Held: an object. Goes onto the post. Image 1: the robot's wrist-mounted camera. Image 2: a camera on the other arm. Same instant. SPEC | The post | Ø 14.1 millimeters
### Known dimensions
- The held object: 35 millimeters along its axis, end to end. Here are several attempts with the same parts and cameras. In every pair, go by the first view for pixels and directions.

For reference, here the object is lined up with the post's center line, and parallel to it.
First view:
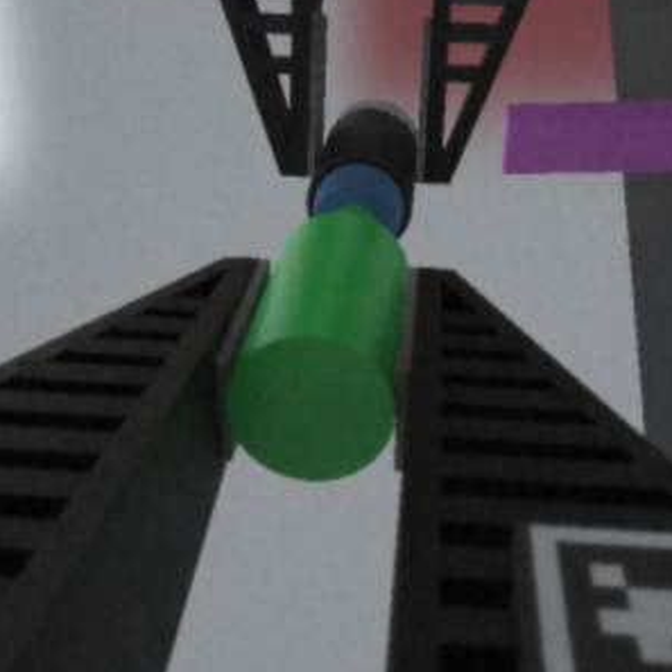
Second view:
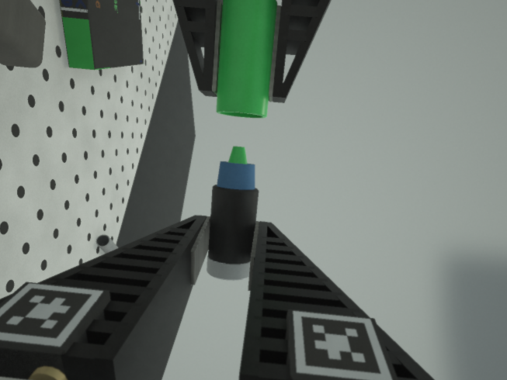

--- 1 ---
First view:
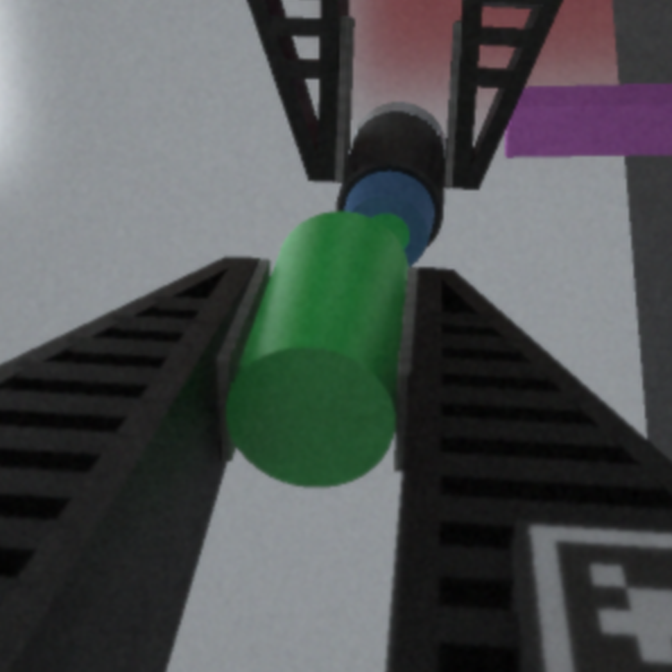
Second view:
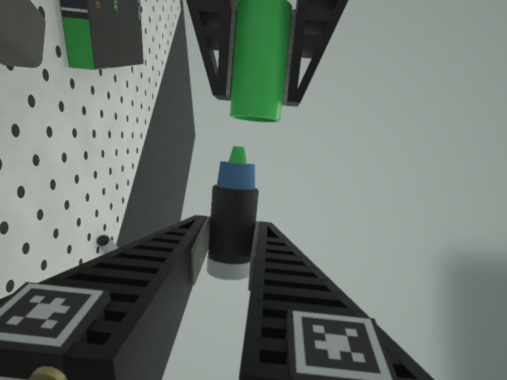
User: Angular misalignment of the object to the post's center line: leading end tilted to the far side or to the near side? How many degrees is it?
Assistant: near side, 1°

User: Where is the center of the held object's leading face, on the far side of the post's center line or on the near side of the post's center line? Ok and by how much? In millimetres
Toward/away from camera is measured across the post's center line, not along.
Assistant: 0 mm

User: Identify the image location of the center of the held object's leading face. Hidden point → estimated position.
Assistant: [343, 270]

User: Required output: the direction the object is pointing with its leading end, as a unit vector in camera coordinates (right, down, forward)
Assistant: [0.05, -0.46, 0.89]

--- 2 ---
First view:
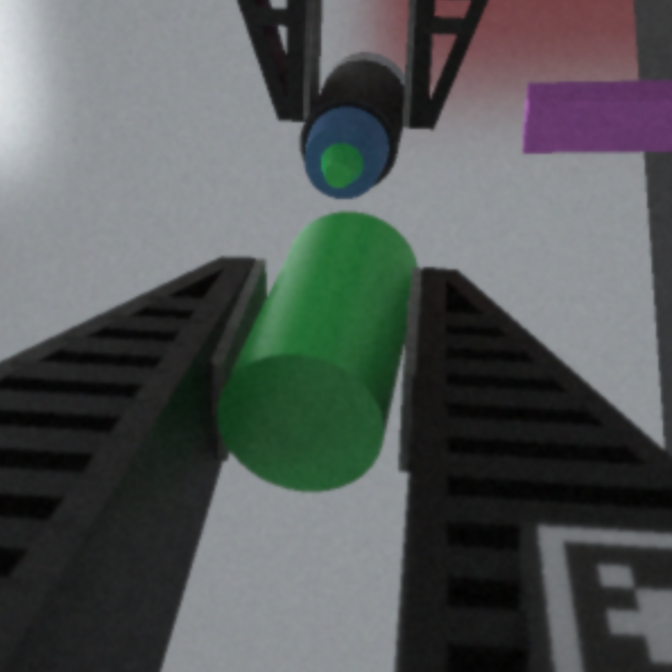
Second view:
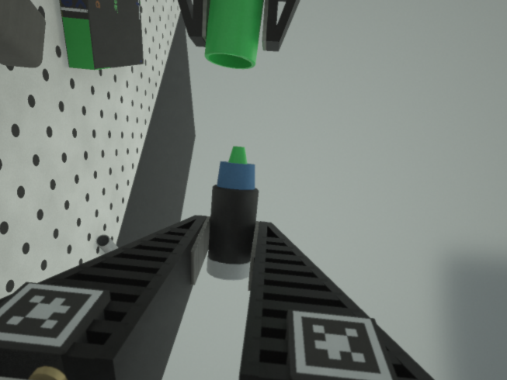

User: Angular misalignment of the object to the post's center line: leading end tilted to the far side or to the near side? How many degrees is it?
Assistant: near side, 3°

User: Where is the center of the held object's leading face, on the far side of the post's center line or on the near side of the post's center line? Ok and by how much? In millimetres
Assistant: far side, 1 mm

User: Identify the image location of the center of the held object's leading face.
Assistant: [353, 270]

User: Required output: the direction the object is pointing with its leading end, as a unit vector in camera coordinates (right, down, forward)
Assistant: [0.12, -0.48, 0.87]

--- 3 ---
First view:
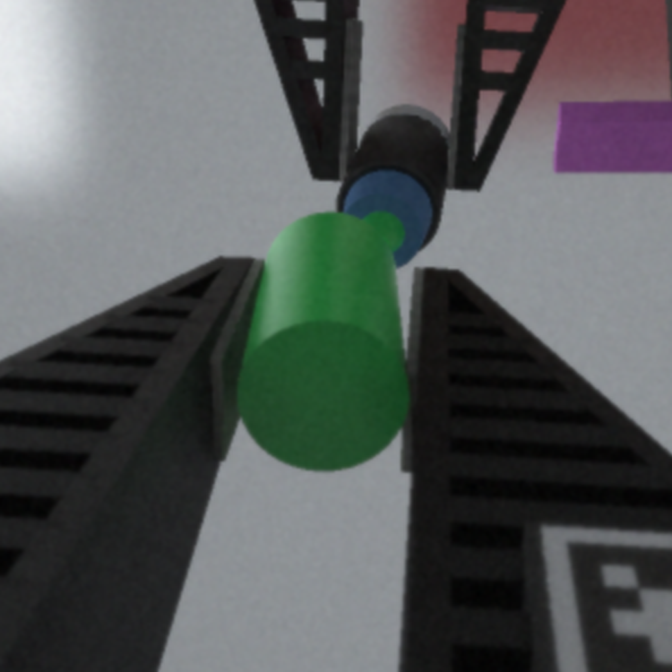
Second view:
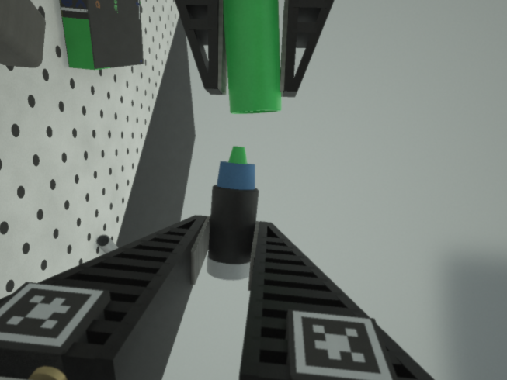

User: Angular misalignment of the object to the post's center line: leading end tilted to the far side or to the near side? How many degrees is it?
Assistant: far side, 5°

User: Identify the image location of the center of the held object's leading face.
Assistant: [330, 273]

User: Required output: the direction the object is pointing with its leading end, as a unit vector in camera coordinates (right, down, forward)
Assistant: [-0.04, -0.38, 0.92]
